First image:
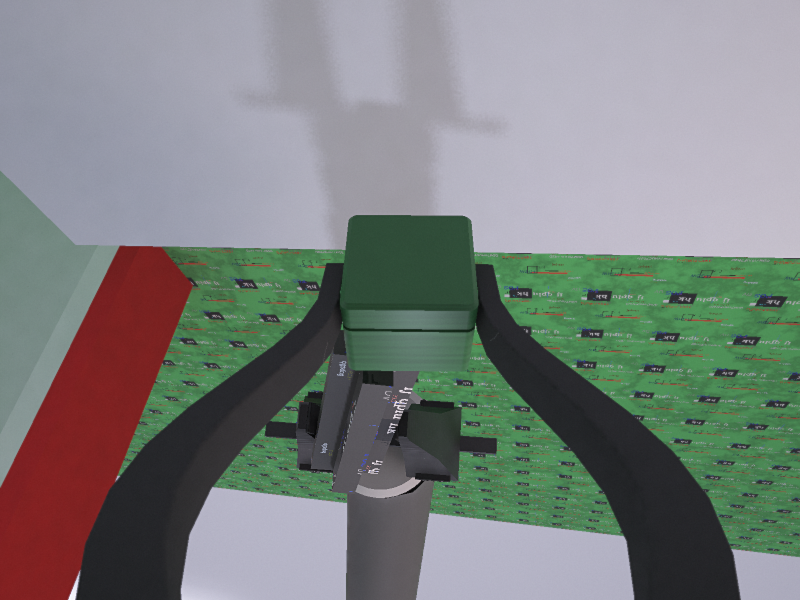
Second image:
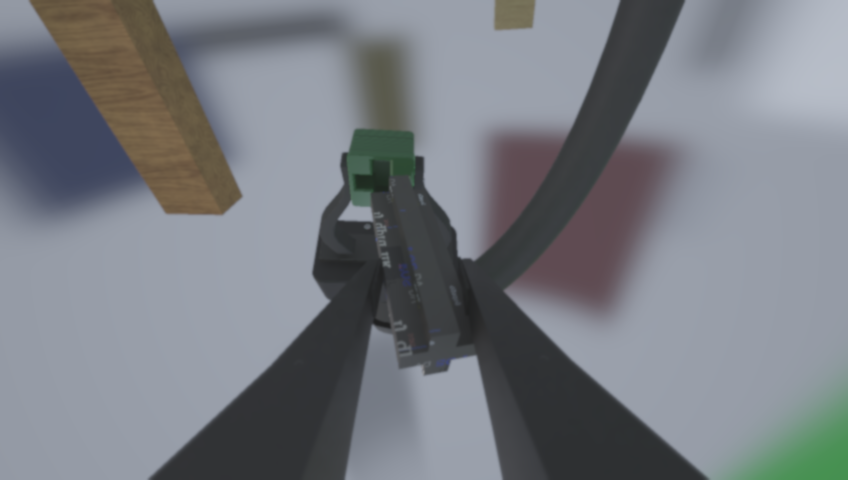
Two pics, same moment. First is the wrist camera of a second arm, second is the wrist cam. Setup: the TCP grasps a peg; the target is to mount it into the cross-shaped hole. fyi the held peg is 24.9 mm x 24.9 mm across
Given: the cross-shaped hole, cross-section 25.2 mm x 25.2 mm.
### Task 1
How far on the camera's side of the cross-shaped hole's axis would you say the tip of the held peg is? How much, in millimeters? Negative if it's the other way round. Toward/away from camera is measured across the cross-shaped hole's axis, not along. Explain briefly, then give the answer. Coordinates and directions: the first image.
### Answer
Tip at (378, 346), cross-shaped hole at (408, 323)
Gap along the axis ≈ 11.2 mm
Pushed straight in, it lands at (377, 321)
Its miss has a component of 2.3 px away from the camera
Scale that way ≈ 3.0 px/mm
Offset = 2.3 / 3.0 = 0.8 mm
Answer: -0.8
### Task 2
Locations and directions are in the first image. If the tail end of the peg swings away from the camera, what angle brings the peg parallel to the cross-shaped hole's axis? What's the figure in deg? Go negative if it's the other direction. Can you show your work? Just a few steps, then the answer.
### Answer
Tip at (378, 346)
50 mm back along its center line: (354, 428)
If it were straight, that would be at (383, 431)
The difference has a component of 2.3 px away from the camera
At about 2.65 px/mm, that's 2.3 / 2.65 = 0.9 mm
Its tail end leans asin(0.9 / 50) = 1° that way, so its tip points towards the camera
Answer: -1
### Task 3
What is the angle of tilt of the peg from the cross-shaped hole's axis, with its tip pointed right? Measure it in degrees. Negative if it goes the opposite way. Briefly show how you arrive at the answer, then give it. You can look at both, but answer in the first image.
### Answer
Tip at (378, 346)
50 mm back along its center line: (354, 428)
If it were straight, that would be at (383, 431)
The difference has a component of 29.0 px left
At about 2.92 px/mm, that's 29.0 / 2.92 = 9.9 mm
Its tail end leans asin(9.9 / 50) = 11° that way, so its tip points right
Answer: 11
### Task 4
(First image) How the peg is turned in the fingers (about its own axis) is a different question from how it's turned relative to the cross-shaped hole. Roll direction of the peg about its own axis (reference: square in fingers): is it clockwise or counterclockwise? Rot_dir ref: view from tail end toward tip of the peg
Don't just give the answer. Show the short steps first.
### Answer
Across its tip, its midline runs from (334, 341) to (422, 351)
Square in the fingers, that would run from (334, 338) to (422, 354)
So it's rolled about 5° clockwise
Answer: Clockwise
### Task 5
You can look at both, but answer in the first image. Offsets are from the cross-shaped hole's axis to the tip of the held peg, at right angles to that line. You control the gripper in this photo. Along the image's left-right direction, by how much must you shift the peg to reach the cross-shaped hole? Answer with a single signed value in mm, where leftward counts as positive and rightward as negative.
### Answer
-8.2 mm
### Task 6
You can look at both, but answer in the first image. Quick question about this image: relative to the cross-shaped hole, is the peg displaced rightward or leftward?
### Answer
It's displaced leftward.
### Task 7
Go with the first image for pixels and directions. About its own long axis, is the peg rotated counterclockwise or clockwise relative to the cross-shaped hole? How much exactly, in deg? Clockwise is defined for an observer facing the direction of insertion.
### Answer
1° clockwise
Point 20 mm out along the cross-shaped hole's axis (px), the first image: (408, 365)
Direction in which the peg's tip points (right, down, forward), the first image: [0.19, -0.62, -0.76]
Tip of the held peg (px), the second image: (397, 198)
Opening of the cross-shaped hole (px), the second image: (381, 183)
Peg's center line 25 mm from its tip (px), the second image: (408, 236)
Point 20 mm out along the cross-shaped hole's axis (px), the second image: (378, 211)
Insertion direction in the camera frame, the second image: [-0.02, -0.72, 0.70]
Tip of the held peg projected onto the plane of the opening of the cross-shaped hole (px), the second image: (398, 183)
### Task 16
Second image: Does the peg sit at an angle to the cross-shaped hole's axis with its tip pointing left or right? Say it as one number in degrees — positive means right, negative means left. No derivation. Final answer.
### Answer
-11
